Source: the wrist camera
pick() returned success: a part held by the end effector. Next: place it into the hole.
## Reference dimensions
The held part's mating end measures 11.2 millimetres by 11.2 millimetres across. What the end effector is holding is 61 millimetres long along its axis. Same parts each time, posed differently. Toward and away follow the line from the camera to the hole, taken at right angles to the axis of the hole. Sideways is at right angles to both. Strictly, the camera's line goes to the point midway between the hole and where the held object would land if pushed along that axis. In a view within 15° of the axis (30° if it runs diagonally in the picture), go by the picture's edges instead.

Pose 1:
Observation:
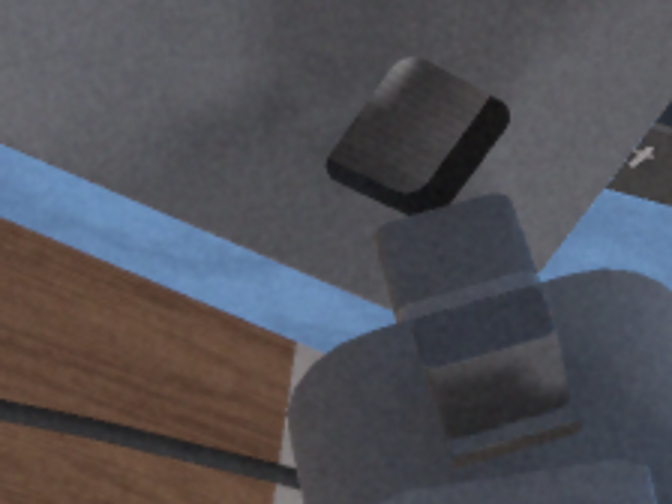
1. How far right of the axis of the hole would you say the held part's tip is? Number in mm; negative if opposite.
-3.1
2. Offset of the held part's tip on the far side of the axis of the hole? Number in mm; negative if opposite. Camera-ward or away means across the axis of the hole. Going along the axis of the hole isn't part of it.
+2.2
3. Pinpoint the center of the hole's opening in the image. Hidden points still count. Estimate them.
(419, 141)
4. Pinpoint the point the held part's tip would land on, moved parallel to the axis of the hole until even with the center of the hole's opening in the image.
(400, 178)

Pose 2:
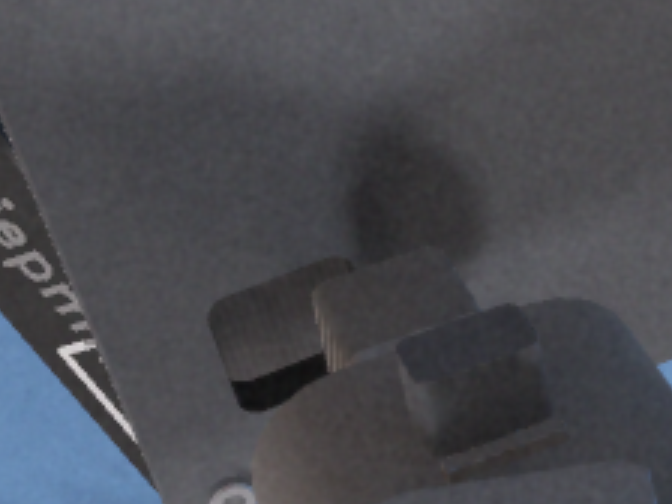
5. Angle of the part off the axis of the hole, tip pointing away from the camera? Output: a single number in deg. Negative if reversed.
0.0
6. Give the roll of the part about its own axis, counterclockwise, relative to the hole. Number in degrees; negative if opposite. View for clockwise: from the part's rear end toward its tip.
-3.2
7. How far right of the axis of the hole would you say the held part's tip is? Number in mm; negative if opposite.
+7.2
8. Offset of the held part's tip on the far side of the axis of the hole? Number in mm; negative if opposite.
-3.4
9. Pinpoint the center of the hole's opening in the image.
(295, 335)
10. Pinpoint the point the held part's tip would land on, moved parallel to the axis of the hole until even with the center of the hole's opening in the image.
(357, 265)

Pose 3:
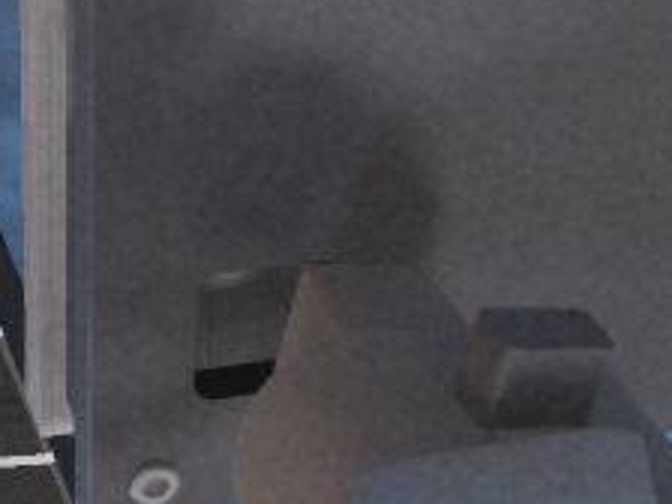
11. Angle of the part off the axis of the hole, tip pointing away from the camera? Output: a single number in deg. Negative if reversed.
-1.1
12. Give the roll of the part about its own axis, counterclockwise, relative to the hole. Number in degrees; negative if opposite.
-11.1
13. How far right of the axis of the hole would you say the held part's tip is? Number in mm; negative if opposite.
+5.9
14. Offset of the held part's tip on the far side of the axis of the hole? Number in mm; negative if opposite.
-5.1
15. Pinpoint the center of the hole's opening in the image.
(269, 331)
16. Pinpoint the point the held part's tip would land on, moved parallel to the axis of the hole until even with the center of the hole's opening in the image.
(306, 254)

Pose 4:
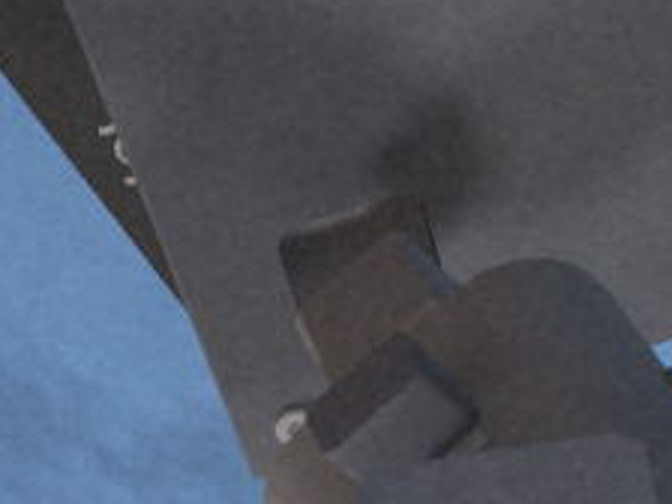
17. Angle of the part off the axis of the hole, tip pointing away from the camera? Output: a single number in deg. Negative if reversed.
0.0
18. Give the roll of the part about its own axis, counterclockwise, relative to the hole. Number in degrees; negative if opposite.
+24.8
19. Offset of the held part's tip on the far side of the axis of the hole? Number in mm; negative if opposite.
-4.6
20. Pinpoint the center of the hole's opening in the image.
(364, 269)
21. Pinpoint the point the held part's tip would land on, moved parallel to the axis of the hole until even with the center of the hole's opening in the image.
(354, 226)

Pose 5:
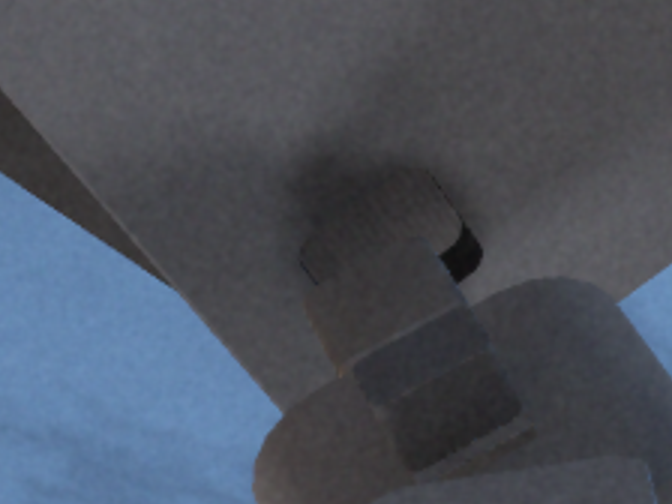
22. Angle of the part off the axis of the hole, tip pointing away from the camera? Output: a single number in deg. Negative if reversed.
0.0
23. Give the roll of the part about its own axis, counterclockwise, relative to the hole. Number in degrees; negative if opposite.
-7.6
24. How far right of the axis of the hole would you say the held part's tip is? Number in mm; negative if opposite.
-3.1
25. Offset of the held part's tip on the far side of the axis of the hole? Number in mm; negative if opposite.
+0.5
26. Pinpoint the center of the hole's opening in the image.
(393, 255)
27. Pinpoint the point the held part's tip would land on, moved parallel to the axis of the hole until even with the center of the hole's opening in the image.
(364, 281)
